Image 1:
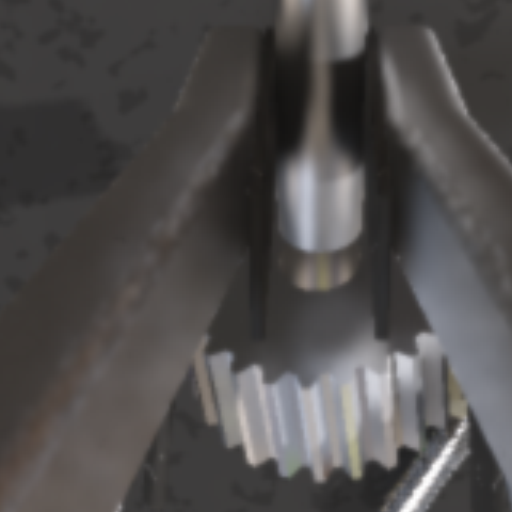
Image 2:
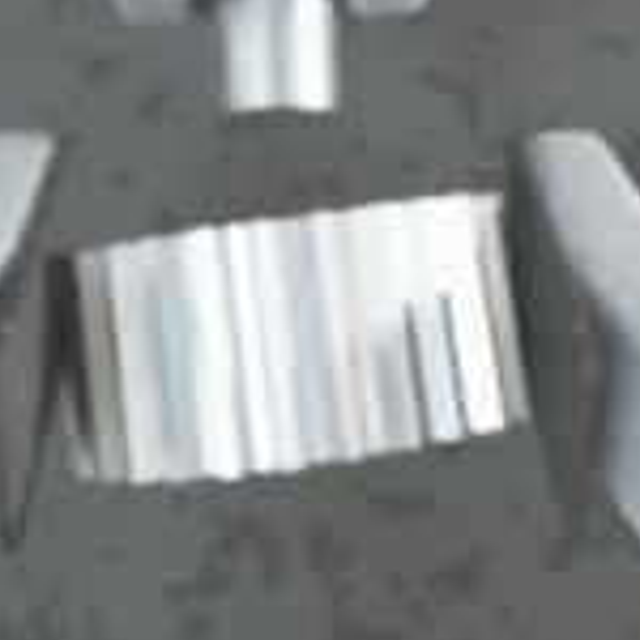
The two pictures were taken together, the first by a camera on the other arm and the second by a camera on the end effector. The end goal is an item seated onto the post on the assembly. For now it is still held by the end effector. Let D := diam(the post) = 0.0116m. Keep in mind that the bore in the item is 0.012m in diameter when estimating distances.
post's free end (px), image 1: (319,223)
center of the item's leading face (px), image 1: (319,257)
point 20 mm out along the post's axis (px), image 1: (319,333)
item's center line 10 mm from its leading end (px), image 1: (326,305)
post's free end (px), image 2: (277,117)
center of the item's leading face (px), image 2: (282,228)
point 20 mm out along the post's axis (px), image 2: (286,333)
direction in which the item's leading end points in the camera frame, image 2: [-0.14, -0.97, 0.21]
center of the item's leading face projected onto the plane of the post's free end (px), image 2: (278,126)
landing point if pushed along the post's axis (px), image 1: (319,202)
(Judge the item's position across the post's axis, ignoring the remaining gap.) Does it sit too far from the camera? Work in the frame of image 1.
Yes.
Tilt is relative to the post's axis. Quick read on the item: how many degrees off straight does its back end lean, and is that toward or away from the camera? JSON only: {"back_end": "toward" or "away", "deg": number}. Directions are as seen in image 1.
{"back_end": "away", "deg": 5.2}
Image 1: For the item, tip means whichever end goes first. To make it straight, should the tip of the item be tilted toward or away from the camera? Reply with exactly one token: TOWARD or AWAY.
AWAY
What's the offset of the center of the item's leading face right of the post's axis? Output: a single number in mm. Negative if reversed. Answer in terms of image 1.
0.0
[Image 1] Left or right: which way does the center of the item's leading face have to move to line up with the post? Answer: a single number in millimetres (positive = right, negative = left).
0.0
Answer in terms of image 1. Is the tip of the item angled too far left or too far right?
Too far left
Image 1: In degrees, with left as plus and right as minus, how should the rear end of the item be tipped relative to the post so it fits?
+5.5°
